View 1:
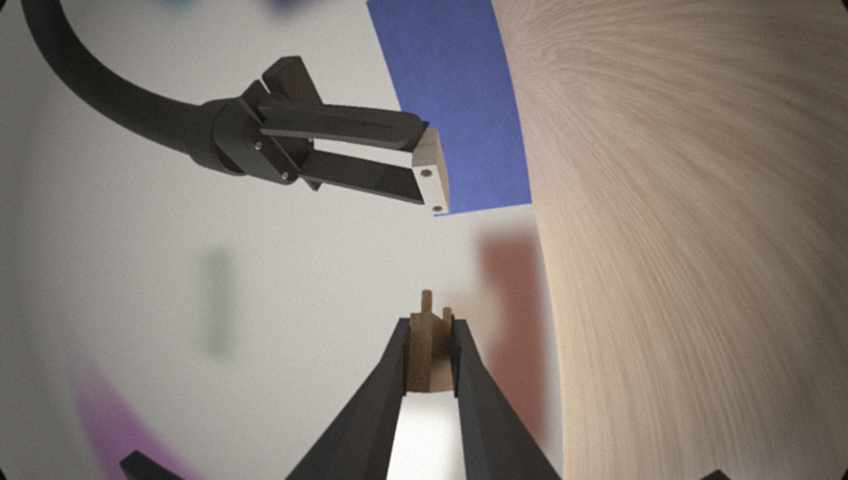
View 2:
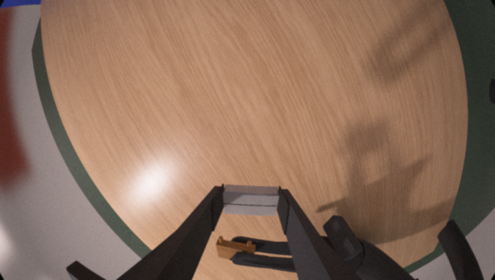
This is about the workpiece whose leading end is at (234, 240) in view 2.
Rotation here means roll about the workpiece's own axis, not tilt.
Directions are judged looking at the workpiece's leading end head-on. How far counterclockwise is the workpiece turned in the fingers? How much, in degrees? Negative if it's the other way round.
-19

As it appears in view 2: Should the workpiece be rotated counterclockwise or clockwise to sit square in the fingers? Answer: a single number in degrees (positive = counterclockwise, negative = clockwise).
19

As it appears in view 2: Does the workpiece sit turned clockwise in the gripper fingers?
yes
